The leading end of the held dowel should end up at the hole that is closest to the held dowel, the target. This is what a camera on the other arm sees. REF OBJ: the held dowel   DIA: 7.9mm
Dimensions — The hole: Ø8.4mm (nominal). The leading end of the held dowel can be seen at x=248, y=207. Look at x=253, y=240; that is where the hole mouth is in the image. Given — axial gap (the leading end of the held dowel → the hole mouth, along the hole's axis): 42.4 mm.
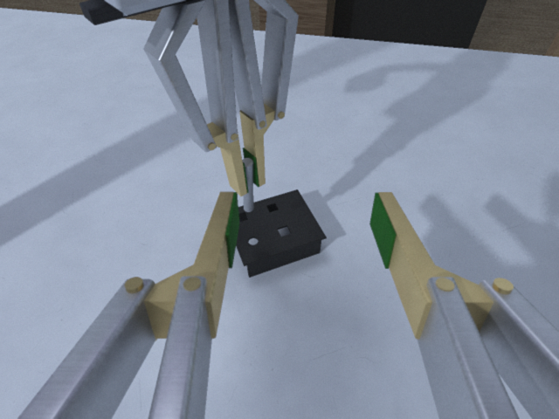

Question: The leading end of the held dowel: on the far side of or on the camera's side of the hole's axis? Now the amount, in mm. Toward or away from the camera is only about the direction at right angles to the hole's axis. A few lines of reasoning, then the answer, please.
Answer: Tip at x=248, y=207, hole at x=253, y=240
Gap along the axis ≈ 42.4 mm
Pushed straight in, it lands at x=252, y=239
Its miss has a component of 1.5 px away from the camera
Scale that way ≈ 0.92 px/mm
Offset = 1.5 / 0.92 = 1.6 mm
Answer: Far side, 1.6 mm
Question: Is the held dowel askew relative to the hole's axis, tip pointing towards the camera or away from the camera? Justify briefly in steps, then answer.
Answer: If it were straight, the held dowel would be seen about 41° from end-on
It's seen about 35° from end-on
Its top leans 41 - 35 = 6° towards the camera, so its tip points away from the camera
Answer: Away
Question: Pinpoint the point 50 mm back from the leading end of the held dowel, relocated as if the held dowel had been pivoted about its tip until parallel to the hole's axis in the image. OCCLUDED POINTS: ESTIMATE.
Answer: x=243, y=160
